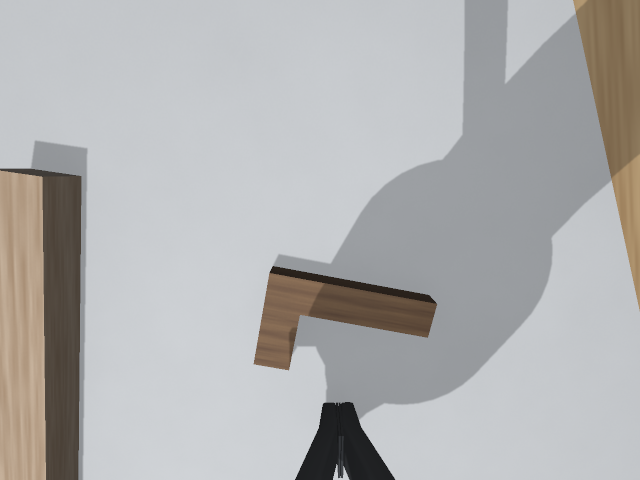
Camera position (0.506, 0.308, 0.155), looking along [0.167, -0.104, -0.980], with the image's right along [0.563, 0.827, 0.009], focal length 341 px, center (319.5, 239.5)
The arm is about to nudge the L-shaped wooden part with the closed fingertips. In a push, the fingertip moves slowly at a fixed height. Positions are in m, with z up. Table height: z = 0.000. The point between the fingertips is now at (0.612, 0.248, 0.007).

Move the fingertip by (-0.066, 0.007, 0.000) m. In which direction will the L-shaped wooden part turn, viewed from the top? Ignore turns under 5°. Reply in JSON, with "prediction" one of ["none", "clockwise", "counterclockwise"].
{"prediction": "clockwise"}
